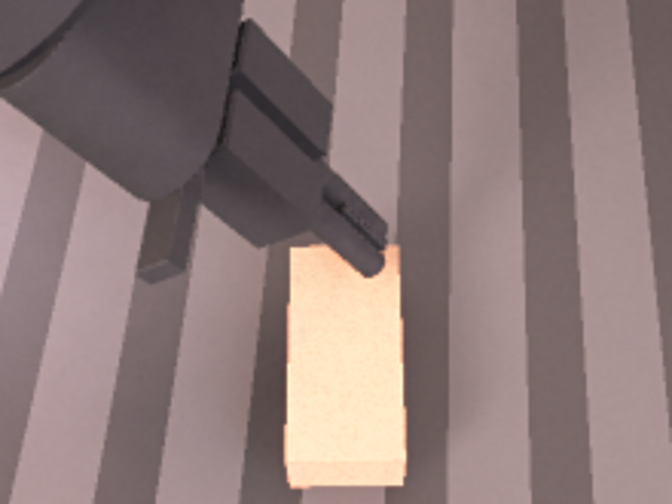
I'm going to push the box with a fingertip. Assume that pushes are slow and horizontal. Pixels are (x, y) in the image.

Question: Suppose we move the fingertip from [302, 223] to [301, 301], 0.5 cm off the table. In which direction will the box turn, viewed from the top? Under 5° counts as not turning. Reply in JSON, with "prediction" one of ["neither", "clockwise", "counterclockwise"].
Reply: {"prediction": "counterclockwise"}

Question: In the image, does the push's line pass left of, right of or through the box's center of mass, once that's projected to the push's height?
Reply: Left of it

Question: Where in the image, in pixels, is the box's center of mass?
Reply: [345, 363]

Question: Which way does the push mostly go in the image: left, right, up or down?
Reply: down
